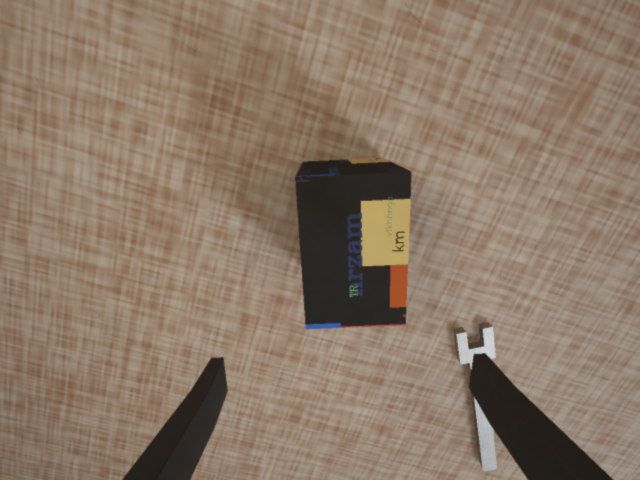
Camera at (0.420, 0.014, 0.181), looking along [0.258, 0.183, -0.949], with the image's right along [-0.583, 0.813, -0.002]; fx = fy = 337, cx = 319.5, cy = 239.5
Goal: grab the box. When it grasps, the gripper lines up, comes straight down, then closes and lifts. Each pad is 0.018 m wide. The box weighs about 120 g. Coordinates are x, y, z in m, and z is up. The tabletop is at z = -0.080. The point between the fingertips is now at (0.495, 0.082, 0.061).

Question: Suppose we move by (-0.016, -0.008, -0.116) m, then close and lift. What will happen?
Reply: It's held firmly, and lifts cleanly.

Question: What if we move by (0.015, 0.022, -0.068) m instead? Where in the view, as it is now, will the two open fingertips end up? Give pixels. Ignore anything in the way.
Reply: (271, 333) and (435, 330)

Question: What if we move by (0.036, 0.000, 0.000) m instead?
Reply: (185, 427) and (415, 424)

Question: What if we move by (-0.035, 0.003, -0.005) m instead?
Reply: (277, 313) and (529, 309)

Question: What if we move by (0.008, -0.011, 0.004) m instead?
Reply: (191, 382) and (443, 378)

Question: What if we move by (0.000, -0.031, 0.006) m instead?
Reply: (154, 347) and (420, 343)

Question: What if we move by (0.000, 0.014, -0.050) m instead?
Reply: (270, 326) and (452, 323)

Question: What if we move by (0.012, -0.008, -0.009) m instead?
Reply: (203, 369) and (432, 366)

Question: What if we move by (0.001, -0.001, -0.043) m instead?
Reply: (243, 321) and (435, 318)
